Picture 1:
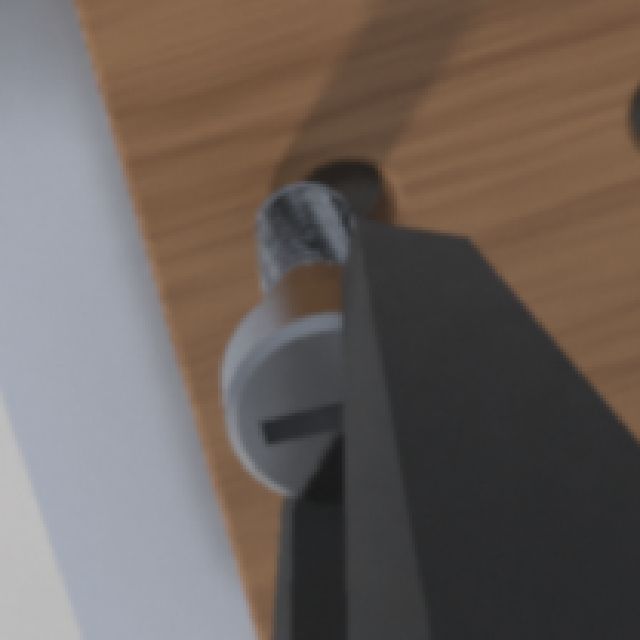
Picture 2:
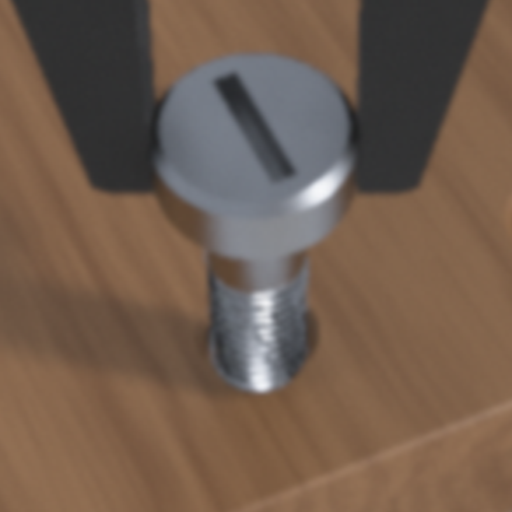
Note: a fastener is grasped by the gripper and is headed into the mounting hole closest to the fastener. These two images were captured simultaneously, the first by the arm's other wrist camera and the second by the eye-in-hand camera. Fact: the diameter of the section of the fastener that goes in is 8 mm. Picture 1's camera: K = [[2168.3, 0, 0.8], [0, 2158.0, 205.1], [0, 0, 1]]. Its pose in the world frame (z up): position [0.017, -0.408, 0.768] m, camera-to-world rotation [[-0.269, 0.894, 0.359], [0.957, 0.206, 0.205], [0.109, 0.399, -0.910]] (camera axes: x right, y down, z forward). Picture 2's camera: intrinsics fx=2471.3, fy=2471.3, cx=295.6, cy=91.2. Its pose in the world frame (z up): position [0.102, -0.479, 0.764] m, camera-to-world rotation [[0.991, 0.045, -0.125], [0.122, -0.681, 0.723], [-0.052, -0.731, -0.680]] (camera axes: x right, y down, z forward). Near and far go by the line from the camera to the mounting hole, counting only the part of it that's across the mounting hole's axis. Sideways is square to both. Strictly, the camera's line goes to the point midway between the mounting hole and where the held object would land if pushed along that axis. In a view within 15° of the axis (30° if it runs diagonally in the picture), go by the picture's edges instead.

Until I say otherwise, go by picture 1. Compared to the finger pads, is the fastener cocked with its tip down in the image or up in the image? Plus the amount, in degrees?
0°
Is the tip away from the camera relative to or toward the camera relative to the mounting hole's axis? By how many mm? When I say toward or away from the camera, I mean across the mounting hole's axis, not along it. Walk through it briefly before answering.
Picture 1: tip at [303, 224], mounting hole at [345, 214]
Picture 2: tip at [259, 353], mounting hole at [257, 333]
Let g be the gap along the axis, d the offset away from picture 1's camera, and s the offset to the right in picture 1
s ≈ -3.3 mm
In picture 1 it looks -1.1 mm out along the axis: 0.47 g + 0.88 d + 0.02 s = -1.1
In picture 2 it looks 0.0 mm across the axis (right is positive): 0.82 d - 0.58 s = 0.0
Solving: g = 2.2 mm, d = -2.3 mm
Answer: toward, 2.3 mm
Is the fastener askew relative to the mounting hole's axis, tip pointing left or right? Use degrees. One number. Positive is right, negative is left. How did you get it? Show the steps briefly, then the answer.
Tip at [303, 224]
30 mm back along its center line: [336, 414]
If it were straight, that would be at [407, 402]
The difference has a component of 66.6 px left
At about 14.74 px/mm, that's 66.6 / 14.74 = 4.5 mm
Its back end leans asin(4.5 / 30) = 9° that way, so its tip points right
Answer: +9
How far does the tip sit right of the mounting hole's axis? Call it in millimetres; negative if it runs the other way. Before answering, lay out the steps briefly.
Tip at [303, 224], mounting hole at [345, 214]
Gap along the axis ≈ 2.3 mm
Pushed straight in, it lands at [297, 213]
Its miss has a component of 41.0 px left
Scale that way ≈ 12.32 px/mm
Offset = 41.0 / 12.32 = 3.3 mm
Answer: -3.3
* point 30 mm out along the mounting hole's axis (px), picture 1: [455, 387]
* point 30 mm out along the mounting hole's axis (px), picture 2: [232, 68]
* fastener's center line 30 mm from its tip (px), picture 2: [254, 129]
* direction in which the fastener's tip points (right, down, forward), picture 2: [0.00, 0.62, 0.79]
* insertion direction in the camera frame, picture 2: [0.05, 0.73, 0.68]
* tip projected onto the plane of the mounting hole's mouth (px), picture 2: [260, 371]
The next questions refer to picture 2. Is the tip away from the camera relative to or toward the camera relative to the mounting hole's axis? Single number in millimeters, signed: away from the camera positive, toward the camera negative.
-4.1
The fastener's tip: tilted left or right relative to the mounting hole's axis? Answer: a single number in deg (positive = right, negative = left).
-2
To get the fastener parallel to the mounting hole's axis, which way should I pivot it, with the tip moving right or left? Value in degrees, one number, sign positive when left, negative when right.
-2
